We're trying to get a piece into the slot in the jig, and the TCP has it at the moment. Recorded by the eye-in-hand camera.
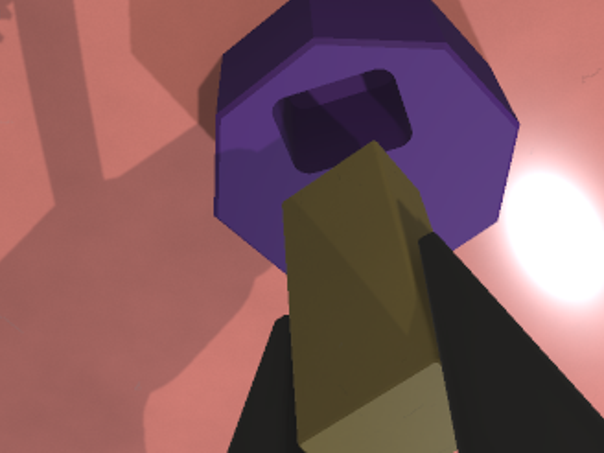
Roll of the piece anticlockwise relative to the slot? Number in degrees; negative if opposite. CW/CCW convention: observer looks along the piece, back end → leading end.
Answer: 18
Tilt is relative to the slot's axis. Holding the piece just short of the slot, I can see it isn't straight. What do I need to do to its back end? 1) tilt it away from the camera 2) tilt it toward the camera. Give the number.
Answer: 1
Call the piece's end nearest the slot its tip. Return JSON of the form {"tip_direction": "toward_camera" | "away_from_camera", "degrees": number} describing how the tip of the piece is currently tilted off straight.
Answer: {"tip_direction": "away_from_camera", "degrees": 3}
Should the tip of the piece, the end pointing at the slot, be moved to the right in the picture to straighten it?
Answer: Yes
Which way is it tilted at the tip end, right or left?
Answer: left
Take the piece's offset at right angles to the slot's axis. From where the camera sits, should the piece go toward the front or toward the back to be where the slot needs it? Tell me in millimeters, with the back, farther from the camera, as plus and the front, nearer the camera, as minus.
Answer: +2.8 mm
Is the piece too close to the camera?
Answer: Yes.
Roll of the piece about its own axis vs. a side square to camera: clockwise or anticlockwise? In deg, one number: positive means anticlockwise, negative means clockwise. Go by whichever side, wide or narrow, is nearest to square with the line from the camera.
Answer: 26
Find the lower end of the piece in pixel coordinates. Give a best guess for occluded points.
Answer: [350, 197]
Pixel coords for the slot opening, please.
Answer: [343, 123]
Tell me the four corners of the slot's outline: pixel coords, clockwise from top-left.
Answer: [266, 102], [390, 64], [416, 142], [298, 177]
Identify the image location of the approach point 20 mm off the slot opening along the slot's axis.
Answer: [350, 169]
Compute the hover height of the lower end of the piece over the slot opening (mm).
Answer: 33.7
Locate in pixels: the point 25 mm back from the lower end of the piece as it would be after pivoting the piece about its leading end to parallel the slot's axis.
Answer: [363, 280]
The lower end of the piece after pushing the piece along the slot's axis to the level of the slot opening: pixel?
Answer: [338, 114]
